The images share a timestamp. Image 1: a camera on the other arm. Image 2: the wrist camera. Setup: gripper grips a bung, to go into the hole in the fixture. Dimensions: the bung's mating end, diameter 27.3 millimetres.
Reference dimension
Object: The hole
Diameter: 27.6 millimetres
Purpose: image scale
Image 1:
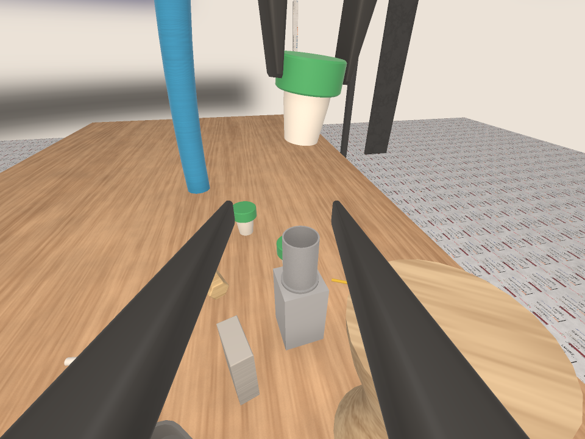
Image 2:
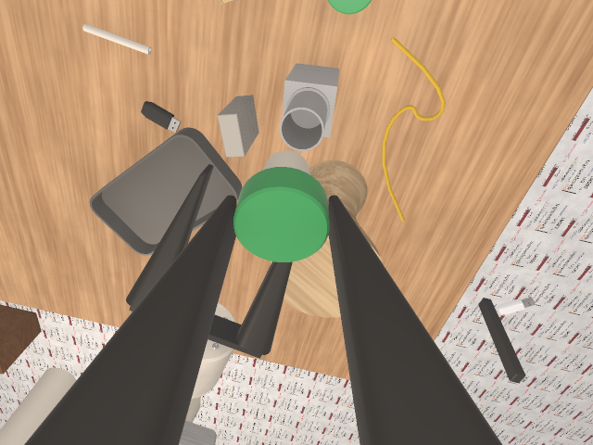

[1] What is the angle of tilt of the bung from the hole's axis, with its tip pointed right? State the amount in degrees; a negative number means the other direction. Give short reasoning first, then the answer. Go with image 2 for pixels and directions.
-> Tip at [286, 170]
30 mm back along its center line: [283, 205]
If it were straight, that would be at [277, 199]
The difference has a component of 7.8 px right
At about 2.34 px/mm, that's 7.8 / 2.34 = 3.3 mm
Its rear end leans asin(3.3 / 30) = 6° that way, so its tip points left
=> -6
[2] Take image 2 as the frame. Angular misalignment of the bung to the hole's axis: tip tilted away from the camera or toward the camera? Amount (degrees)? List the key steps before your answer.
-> Tip at [286, 170]
30 mm back along its center line: [283, 205]
If it were straight, that would be at [277, 199]
The difference has a component of 3.6 px away from the camera
At about 2.01 px/mm, that's 3.6 / 2.01 = 1.8 mm
Its rear end leans asin(1.8 / 30) = 3° that way, so its tip points toward the camera
=> toward, 3°
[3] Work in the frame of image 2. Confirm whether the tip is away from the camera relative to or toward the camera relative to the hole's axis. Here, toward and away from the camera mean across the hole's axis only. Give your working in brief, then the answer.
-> Image 2: tip at [286, 170], hole at [301, 130]
Image 1: tip at [300, 139], hole at [300, 236]
Let g be the gap along the axis, d the offset away from image 2's camera, and s the offset to the right in image 2
s ≈ -0.9 mm
In image 2 it looks 20.6 mm out along the axis: 0.33 g + 0.94 d = 20.6
In image 1 it looks 63.2 mm out along the axis: 0.79 g - 0.61 d + 0.09 s = 63.2
Solving: g = 76.3 mm, d = -4.9 mm
=> toward
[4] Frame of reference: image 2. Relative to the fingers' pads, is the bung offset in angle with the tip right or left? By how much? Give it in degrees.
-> right, 2°
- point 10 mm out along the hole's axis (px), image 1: [301, 226]
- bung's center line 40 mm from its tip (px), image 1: [310, 69]
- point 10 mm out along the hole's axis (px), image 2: [300, 135]
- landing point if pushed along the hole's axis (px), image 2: [302, 122]
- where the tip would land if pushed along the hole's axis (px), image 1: [299, 232]
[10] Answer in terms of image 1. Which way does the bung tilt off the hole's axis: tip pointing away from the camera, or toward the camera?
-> away
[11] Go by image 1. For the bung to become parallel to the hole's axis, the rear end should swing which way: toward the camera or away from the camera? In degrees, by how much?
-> away, 3°
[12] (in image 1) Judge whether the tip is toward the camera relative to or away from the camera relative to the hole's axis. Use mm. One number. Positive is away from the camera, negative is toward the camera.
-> 4.8
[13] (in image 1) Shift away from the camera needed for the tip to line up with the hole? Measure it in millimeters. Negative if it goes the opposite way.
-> -4.8
